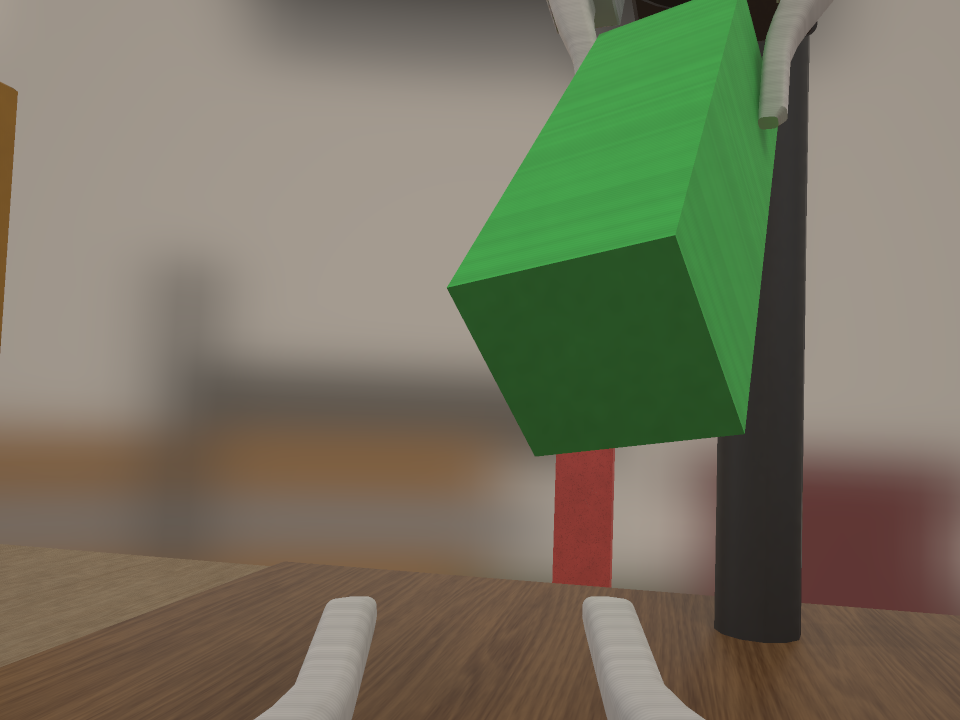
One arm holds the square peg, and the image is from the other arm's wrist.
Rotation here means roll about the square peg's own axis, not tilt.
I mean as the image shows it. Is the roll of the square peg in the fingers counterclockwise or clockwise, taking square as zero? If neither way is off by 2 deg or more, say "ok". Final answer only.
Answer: Counterclockwise

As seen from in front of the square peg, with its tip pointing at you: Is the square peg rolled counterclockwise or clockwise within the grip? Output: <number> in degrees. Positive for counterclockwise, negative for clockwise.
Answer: +12

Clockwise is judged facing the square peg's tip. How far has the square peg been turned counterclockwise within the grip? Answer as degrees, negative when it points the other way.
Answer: +12

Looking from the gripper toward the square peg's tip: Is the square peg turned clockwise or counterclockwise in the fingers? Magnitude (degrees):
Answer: Clockwise, 12 deg
